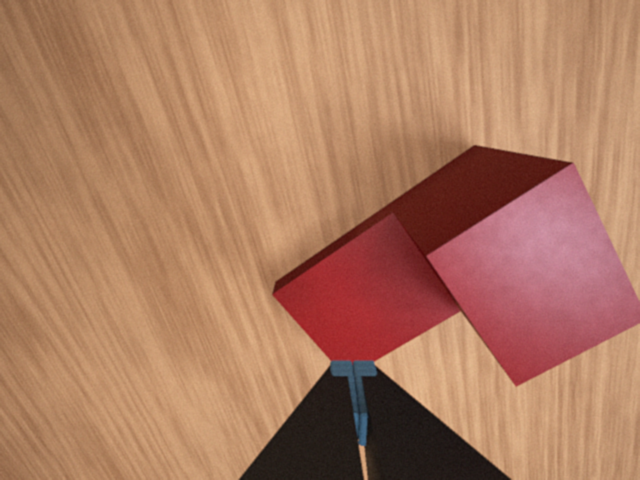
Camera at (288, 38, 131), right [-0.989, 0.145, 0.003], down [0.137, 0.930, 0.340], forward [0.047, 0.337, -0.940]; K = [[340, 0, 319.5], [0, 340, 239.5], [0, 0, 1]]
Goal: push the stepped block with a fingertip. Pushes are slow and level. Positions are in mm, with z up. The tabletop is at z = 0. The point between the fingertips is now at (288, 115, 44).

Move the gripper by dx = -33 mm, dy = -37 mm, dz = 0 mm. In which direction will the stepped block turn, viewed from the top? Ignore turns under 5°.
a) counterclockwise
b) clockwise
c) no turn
b
